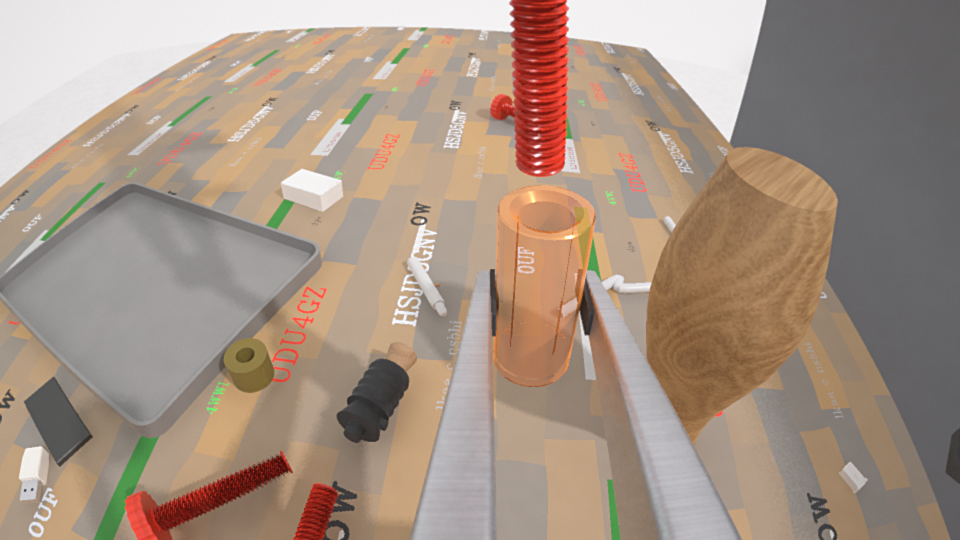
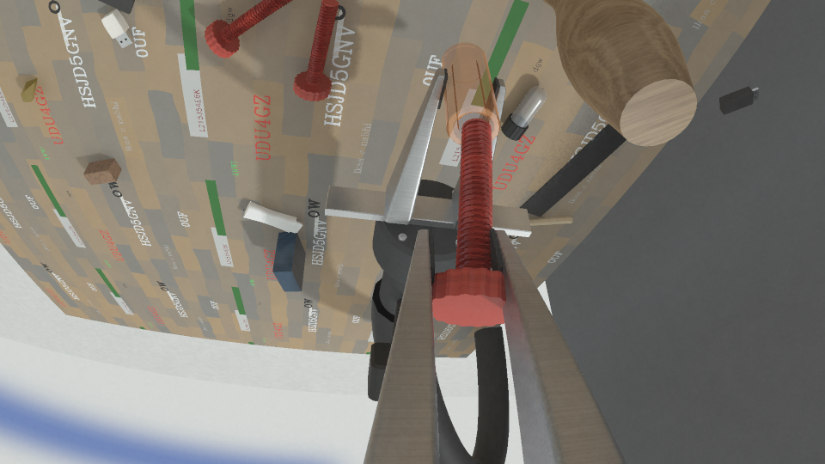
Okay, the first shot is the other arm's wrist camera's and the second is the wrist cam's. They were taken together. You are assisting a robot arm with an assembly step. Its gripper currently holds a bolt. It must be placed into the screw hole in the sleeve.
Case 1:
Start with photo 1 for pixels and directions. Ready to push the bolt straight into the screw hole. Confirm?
No. Tilt the bolt's back end 3° right and 6° to the far side, pivoting on its tip. Move the bolt 2.4 mm right and 6.7 mm to the near side. Then guide it straight in.

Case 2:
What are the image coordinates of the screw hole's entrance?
(547, 209)

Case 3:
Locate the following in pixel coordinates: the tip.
(540, 164)

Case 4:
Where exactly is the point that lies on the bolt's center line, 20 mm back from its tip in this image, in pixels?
(540, 86)

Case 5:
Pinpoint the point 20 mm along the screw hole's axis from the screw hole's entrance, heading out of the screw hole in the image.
(553, 130)

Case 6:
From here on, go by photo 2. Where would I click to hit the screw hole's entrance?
(473, 128)

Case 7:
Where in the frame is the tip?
(476, 128)

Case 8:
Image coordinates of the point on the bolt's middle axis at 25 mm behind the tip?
(476, 177)

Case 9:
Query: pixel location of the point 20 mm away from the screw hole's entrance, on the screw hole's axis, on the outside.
(478, 161)

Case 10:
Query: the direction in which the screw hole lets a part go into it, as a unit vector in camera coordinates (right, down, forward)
[0.01, -0.82, 0.57]

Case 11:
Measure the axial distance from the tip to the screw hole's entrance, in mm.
8.2

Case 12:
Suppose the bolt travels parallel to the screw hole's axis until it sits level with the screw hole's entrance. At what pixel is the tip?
(474, 114)

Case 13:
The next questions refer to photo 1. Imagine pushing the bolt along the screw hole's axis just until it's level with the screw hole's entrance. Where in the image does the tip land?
(538, 193)
